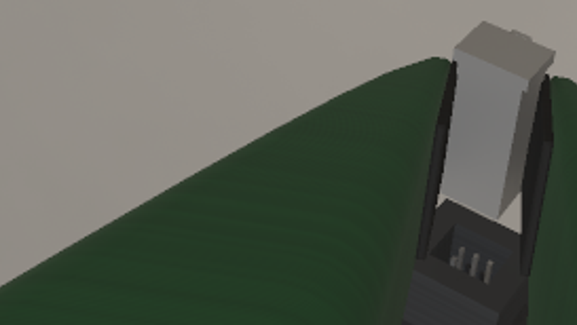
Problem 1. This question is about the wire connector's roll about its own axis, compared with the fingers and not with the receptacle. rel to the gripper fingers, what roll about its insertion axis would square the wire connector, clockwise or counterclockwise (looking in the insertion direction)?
counterclockwise
